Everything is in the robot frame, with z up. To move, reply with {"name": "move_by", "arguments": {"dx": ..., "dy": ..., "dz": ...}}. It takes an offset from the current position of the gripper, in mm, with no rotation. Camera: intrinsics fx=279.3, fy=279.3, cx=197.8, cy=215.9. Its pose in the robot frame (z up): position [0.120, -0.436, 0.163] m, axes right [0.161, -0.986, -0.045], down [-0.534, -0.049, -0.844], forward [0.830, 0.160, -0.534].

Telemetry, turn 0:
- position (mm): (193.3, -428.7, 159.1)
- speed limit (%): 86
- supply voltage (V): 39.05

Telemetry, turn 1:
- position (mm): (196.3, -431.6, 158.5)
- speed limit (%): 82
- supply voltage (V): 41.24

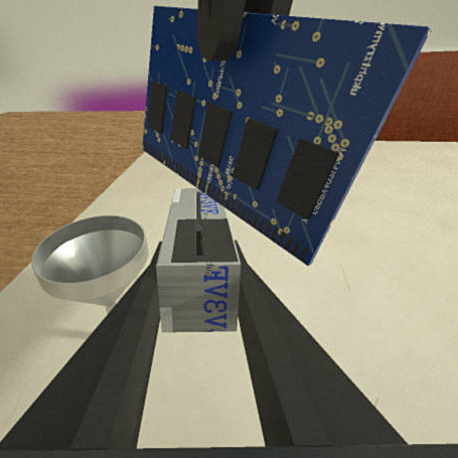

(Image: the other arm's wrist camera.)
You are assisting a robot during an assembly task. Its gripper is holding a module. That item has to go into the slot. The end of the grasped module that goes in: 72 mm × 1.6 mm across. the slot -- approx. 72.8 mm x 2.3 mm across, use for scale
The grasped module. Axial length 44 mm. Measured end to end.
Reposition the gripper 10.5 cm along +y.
{"name": "move_by", "arguments": {"dx": 0.0, "dy": 105.0, "dz": 0.0}}

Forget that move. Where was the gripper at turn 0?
(193.3, -428.7, 159.1)

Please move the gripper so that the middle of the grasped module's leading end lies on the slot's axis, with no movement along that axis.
{"name": "move_by", "arguments": {"dx": 39.3, "dy": 8.9, "dz": -6.7}}
